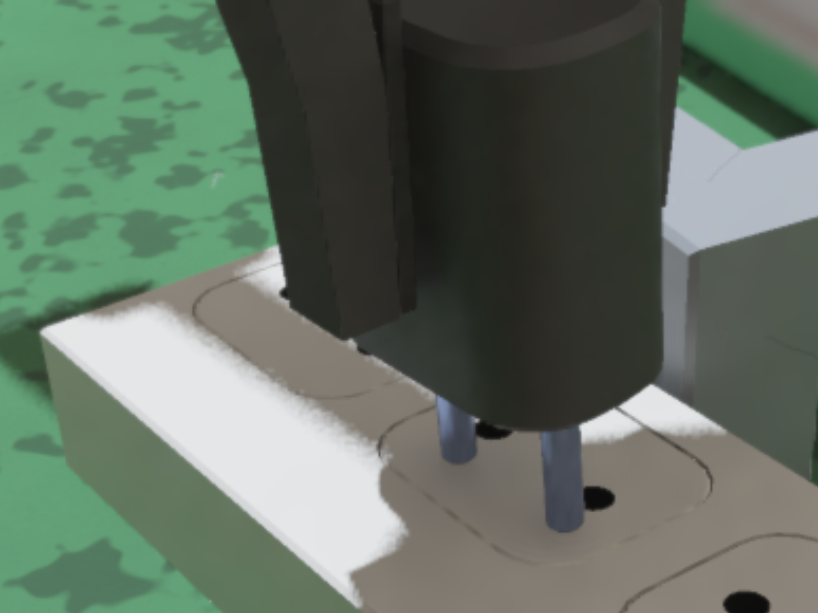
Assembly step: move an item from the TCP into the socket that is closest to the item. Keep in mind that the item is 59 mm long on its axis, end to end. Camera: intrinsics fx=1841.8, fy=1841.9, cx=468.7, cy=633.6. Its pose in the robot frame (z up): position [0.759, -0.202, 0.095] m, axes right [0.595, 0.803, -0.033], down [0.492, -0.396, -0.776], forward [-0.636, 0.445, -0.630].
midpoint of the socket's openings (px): [542, 462]
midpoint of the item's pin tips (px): [510, 489]
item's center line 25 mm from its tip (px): [496, 297]
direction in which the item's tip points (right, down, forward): [0.08, 0.77, 0.64]
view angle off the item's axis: 55°

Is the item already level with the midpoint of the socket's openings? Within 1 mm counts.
yes
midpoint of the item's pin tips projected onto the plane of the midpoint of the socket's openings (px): [511, 492]
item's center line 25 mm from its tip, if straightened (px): [506, 296]

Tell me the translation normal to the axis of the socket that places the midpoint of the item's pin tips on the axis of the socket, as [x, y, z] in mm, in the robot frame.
[-2.5, 6.6, 0.0]

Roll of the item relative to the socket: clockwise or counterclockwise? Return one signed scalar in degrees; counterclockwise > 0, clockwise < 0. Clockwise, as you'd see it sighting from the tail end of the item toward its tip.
2

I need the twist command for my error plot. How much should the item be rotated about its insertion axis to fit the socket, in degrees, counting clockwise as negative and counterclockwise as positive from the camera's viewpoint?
-2°

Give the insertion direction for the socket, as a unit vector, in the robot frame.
[0.00, 0.00, -1.00]

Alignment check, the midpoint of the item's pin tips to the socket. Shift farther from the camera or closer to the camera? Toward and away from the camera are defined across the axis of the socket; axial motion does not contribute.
farther

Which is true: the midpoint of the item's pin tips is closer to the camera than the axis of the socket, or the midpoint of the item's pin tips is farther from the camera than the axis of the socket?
closer

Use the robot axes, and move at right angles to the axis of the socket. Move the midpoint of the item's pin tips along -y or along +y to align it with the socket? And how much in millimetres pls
7 mm +y

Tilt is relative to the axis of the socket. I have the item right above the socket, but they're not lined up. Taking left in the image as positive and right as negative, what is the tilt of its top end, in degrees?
2°

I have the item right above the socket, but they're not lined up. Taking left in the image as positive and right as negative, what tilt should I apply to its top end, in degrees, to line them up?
-2°

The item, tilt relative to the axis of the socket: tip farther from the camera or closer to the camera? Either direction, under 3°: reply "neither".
neither
